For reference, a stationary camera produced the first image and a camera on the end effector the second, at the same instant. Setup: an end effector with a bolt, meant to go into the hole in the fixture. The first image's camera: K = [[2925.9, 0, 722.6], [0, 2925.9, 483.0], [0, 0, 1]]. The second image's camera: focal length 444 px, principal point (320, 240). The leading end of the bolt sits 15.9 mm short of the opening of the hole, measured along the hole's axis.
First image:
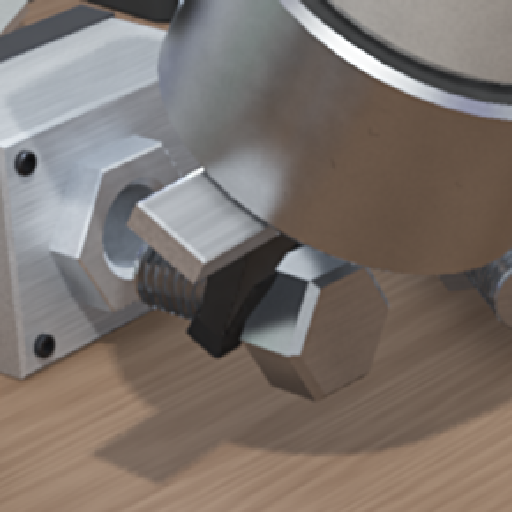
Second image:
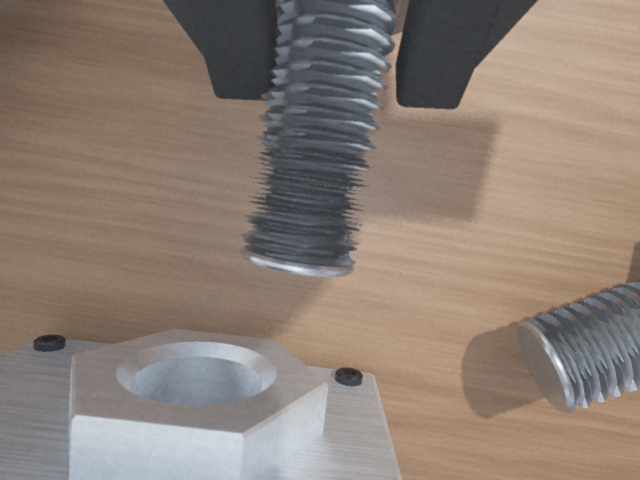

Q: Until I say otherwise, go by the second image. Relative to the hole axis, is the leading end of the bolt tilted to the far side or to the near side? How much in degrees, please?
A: 1° to the far side

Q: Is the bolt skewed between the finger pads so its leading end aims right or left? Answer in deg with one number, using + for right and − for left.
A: -7

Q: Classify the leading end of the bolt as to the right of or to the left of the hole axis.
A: right

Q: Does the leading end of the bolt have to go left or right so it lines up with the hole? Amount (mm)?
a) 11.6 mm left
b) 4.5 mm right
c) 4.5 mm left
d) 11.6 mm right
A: a

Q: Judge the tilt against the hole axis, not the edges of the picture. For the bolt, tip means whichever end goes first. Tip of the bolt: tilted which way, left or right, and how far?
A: 3° to the left

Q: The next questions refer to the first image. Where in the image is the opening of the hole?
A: (138, 228)

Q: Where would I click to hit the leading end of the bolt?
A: (160, 267)

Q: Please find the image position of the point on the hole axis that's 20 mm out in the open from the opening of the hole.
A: (215, 250)

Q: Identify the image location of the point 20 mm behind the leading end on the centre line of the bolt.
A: (235, 293)

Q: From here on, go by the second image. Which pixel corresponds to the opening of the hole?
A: (200, 368)

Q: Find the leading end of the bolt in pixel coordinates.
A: (296, 263)

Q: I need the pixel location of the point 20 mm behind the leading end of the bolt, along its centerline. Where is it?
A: (321, 113)

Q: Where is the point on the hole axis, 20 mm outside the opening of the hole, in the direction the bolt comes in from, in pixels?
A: (212, 223)

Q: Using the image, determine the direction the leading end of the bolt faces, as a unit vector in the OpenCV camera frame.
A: [-0.16, 0.98, 0.10]

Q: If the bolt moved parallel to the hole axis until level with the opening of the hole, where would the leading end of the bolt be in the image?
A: (284, 376)

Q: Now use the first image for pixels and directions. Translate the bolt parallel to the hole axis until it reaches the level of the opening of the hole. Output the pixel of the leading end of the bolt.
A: (98, 249)
